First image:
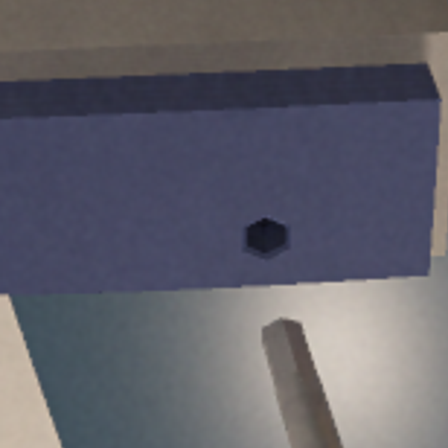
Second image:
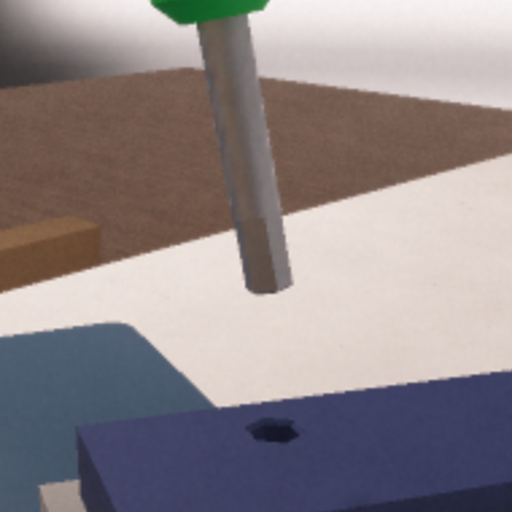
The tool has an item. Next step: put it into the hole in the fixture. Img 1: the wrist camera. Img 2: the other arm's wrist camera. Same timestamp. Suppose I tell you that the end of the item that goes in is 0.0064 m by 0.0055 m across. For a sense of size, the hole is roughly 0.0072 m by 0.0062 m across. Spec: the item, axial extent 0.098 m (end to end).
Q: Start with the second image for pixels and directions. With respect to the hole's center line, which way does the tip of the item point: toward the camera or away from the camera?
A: Toward

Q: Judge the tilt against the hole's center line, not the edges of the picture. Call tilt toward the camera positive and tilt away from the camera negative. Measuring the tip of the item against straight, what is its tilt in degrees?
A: +4.0°

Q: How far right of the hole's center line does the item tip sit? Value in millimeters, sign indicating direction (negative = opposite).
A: -1.1

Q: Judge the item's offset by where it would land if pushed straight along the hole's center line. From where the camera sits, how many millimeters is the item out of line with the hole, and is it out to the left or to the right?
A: 1.1 mm, to the left

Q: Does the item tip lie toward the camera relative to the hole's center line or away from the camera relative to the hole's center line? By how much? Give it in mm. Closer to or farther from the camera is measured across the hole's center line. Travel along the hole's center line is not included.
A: Away, 0.5 mm
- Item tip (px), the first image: x=280, y=330
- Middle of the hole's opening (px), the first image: x=266, y=238
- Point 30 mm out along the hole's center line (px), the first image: x=279, y=374
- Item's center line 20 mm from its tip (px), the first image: x=316, y=444
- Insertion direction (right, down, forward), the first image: [-0.10, -0.46, 0.88]
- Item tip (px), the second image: x=270, y=289
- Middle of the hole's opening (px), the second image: x=275, y=430
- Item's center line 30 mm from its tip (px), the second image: x=228, y=53
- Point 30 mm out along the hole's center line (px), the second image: x=280, y=217
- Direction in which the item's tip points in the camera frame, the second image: [0.18, 0.93, 0.33]
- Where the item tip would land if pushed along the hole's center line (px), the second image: x=267, y=428
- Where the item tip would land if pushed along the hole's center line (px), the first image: x=271, y=242
